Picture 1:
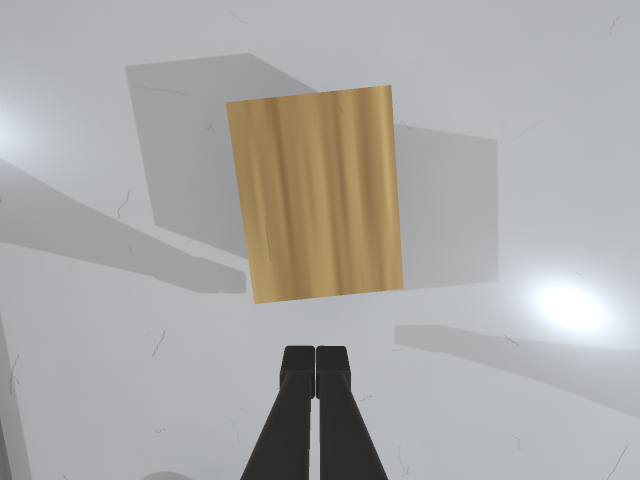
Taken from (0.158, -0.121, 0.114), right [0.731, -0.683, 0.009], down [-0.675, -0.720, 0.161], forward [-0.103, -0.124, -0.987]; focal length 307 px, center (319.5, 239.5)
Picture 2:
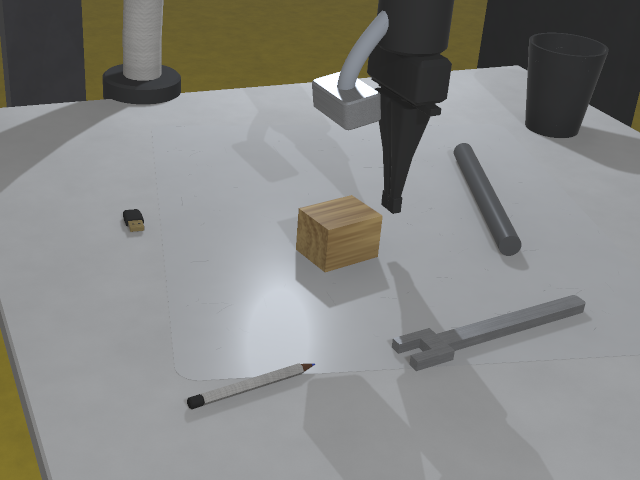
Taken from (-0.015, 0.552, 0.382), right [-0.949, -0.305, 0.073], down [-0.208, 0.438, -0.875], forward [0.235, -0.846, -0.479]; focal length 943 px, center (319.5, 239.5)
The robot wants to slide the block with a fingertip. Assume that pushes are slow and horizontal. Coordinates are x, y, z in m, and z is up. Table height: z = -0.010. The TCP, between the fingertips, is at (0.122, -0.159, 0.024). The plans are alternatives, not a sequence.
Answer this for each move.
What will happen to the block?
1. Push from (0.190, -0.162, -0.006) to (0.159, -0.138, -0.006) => It slides, and turns clockwise by about 20° (seen from above).
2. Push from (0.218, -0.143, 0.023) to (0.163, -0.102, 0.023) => It slides, and turns counterclockwise by about 50° (seen from above).
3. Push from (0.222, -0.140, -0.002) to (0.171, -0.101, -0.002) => It slides, and turns counterclockwise by about 45° (seen from above).
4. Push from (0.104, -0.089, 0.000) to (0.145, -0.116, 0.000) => It slides along with almost no turn.
